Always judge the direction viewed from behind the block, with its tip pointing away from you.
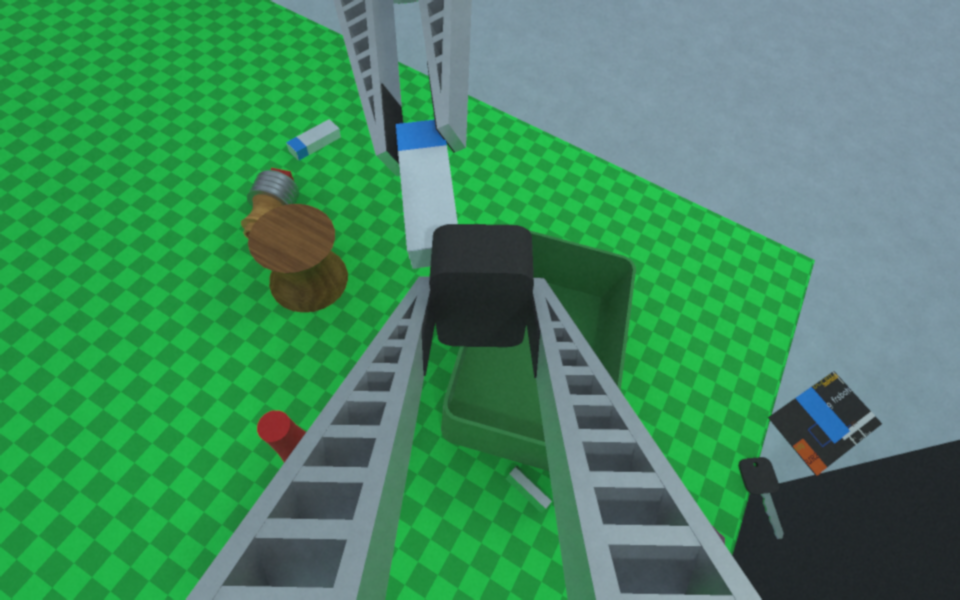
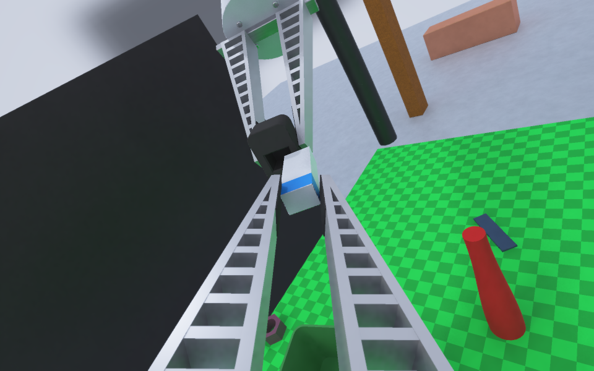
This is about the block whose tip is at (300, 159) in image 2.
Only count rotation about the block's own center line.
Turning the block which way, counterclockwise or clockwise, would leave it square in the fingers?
clockwise

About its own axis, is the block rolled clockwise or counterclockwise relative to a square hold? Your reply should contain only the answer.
counterclockwise
